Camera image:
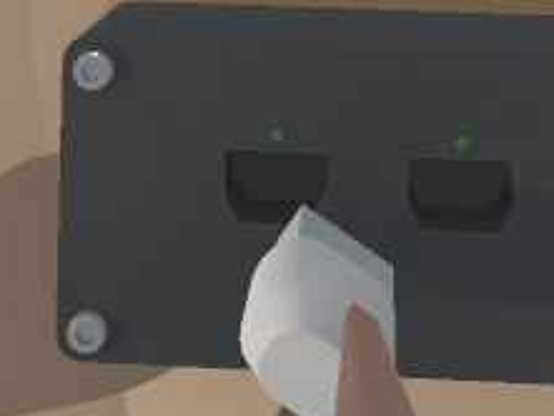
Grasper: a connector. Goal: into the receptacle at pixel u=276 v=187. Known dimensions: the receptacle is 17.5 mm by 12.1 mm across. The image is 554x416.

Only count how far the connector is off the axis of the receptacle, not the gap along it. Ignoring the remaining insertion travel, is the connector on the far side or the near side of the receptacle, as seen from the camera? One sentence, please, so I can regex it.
It is on the far side.
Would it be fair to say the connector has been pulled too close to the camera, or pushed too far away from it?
pushed
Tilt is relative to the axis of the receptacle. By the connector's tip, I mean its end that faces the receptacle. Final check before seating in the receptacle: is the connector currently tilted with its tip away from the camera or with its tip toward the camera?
It is tilted with its tip 3° toward the camera.
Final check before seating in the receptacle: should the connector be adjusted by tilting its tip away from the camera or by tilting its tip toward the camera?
It should be adjusted by tilting its tip 3° away from the camera.
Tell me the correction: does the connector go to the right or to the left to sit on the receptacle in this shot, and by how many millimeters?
To the left, 10.3 millimeters
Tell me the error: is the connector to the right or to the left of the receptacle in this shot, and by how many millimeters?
To the right, 10.3 millimeters
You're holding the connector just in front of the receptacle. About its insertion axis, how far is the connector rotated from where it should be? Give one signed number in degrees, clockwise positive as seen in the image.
+33°
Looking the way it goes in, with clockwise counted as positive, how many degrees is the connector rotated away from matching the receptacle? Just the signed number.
+33
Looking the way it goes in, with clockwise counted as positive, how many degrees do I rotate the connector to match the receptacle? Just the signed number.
-33
